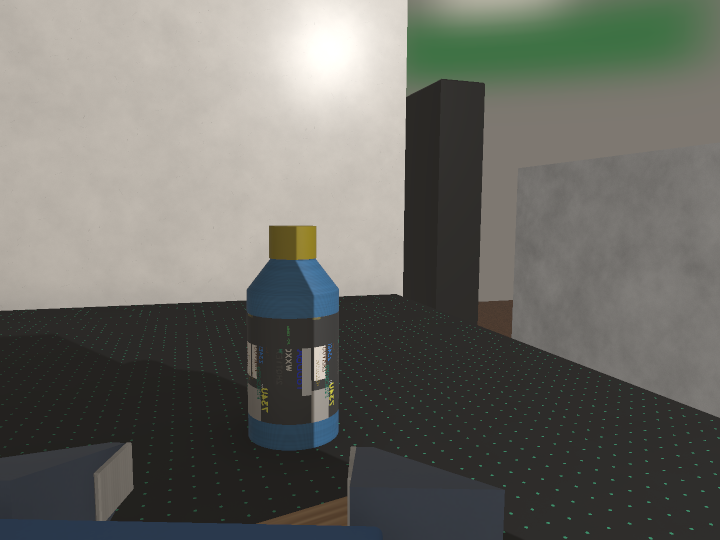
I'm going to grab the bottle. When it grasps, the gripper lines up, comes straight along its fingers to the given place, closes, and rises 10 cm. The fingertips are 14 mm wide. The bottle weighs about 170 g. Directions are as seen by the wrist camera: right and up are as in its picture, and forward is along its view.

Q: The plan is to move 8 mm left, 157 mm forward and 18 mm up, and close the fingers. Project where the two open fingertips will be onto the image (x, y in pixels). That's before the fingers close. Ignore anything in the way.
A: (233, 334) and (340, 336)

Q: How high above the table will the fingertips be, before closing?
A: 64 mm

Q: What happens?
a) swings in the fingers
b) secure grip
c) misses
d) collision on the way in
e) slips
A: e

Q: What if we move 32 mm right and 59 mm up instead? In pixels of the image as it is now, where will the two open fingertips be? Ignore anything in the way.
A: (247, 256) and (465, 258)

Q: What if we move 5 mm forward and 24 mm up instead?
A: (140, 378) and (350, 381)
